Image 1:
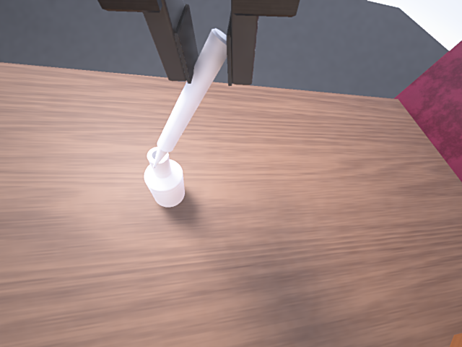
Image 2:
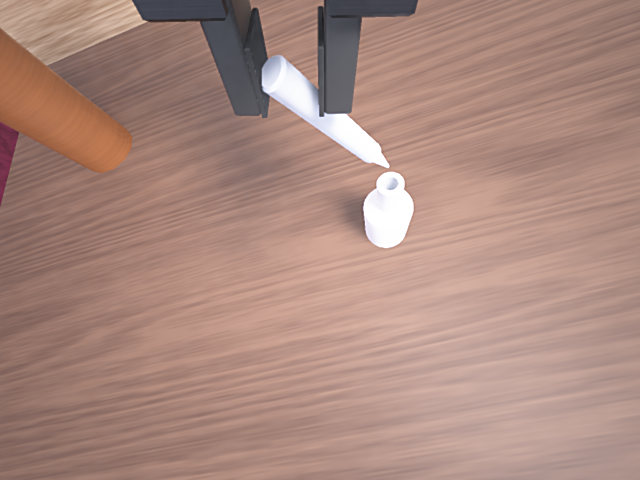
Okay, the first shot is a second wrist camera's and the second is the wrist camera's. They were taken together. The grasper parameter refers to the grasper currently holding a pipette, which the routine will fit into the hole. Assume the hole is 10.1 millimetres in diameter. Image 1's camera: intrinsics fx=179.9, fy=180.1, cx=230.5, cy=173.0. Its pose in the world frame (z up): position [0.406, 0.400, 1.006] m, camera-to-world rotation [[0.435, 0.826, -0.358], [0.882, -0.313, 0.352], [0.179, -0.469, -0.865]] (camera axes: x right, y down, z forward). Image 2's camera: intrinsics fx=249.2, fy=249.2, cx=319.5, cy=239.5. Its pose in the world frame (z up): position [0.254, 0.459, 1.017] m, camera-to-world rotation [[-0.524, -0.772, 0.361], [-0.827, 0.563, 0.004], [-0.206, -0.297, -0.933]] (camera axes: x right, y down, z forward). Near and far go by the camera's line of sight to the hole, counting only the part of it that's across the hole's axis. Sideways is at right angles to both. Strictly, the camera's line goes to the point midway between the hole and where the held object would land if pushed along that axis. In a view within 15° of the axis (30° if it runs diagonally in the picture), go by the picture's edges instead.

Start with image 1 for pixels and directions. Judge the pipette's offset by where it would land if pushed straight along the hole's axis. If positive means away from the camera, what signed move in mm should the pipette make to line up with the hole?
+10.7 mm

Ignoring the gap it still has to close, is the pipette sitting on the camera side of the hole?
Yes

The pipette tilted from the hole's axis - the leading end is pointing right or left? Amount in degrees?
Left, 27°

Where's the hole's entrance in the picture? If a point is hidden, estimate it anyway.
(157, 154)

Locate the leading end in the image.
(154, 167)

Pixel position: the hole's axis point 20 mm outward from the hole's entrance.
(153, 139)

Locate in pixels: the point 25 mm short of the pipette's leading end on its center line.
(164, 147)

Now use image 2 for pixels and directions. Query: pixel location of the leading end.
(387, 166)

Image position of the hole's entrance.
(390, 183)

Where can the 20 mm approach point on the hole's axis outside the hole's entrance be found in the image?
(392, 164)

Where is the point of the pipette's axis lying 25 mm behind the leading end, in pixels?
(372, 153)

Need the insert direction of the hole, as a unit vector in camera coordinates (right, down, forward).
[0.21, 0.30, 0.93]

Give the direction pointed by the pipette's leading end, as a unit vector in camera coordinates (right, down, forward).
[0.57, 0.03, 0.82]

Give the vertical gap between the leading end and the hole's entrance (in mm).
0.5 mm

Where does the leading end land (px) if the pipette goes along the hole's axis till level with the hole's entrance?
(387, 166)

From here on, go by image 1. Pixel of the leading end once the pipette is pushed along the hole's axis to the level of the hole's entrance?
(154, 167)

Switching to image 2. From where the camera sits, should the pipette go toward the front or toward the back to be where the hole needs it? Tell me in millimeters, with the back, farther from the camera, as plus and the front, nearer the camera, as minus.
-11.9 mm

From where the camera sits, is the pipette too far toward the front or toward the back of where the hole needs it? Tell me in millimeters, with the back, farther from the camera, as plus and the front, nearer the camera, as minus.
+11.9 mm
